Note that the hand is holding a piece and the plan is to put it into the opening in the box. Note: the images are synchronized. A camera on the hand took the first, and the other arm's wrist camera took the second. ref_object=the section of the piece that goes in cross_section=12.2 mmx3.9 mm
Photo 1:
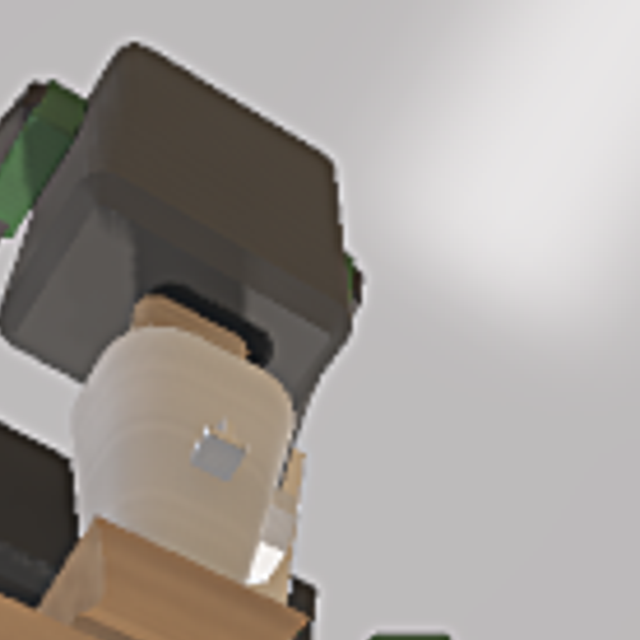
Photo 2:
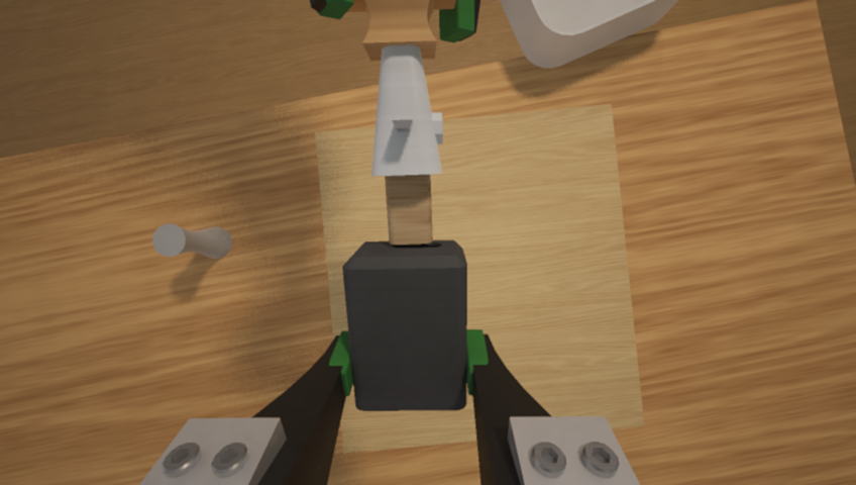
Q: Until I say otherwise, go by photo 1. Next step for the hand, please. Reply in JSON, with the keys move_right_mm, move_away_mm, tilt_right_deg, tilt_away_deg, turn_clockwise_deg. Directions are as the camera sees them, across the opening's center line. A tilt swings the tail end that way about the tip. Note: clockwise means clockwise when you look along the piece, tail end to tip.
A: {"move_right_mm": 1.8, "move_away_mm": 0.1, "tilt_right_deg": 0, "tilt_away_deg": 2, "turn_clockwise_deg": 3}
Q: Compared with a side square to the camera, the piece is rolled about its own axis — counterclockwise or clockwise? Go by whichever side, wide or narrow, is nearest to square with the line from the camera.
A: Clockwise
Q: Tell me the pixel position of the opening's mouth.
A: [208, 328]
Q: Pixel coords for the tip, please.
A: [190, 331]
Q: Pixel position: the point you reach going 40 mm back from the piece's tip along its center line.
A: [167, 566]
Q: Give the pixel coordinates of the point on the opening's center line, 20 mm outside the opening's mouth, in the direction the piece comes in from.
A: [201, 434]
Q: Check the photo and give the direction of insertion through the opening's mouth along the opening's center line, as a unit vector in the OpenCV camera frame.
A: [0.01, -0.46, 0.89]
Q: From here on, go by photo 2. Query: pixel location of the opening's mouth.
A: [417, 245]
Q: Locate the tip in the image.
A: [411, 242]
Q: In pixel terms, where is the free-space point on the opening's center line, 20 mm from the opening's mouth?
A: [414, 172]
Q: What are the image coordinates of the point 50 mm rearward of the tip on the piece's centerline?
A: [400, 42]
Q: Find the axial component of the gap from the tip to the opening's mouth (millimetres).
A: 1.0 mm
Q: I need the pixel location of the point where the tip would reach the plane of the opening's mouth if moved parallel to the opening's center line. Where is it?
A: [411, 246]
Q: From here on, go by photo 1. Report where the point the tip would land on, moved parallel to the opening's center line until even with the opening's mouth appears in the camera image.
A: [191, 326]
